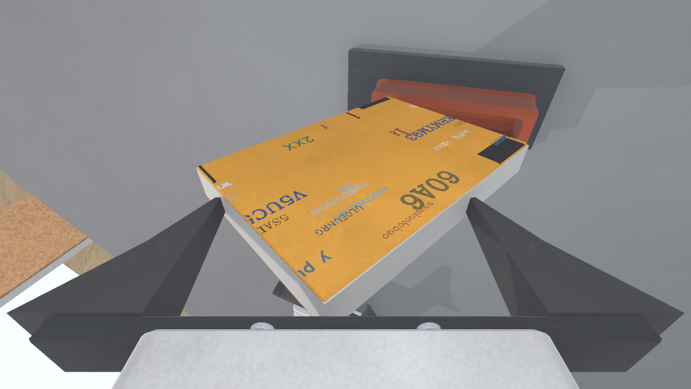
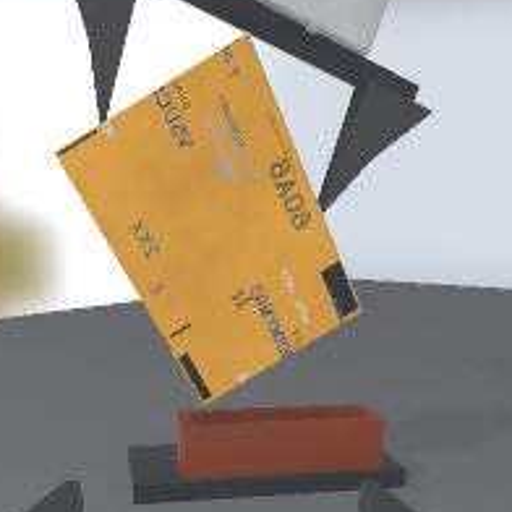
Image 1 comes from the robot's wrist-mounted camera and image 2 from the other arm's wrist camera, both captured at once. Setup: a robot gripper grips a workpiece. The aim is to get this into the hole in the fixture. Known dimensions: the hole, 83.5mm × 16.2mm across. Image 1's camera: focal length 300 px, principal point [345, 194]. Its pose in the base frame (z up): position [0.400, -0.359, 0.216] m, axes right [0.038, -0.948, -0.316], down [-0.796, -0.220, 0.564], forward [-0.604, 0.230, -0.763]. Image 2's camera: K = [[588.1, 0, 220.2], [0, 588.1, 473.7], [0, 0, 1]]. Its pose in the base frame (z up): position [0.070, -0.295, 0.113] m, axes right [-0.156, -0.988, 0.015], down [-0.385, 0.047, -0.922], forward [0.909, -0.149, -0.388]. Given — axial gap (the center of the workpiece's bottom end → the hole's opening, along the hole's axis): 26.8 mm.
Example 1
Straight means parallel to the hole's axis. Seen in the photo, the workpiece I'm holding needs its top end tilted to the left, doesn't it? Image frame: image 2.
No
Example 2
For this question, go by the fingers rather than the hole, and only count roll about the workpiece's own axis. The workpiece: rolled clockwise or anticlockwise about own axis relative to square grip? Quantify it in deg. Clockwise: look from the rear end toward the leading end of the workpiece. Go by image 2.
Anticlockwise, 1°
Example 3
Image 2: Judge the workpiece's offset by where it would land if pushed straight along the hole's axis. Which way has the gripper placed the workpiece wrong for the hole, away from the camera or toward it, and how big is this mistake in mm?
Away from the camera, 6.5 mm.
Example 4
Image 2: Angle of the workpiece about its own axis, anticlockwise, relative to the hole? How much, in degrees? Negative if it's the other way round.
+1
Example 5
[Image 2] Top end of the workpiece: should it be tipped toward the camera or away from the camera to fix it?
away
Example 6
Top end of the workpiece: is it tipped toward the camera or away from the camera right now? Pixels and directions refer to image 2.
toward
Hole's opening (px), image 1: [445, 122]
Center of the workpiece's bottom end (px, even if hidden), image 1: [443, 129]
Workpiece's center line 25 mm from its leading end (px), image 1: [414, 145]
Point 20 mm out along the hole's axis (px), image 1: [443, 136]
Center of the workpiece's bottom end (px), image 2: [278, 355]
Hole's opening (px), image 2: [280, 415]
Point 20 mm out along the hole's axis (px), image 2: [282, 373]
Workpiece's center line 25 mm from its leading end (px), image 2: [254, 307]
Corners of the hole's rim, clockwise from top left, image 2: [189, 413], [357, 407], [371, 416], [194, 424]
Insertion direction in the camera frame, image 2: [-0.01, 0.92, 0.39]
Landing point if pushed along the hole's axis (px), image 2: [275, 411]
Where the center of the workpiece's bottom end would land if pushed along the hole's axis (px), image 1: [446, 111]
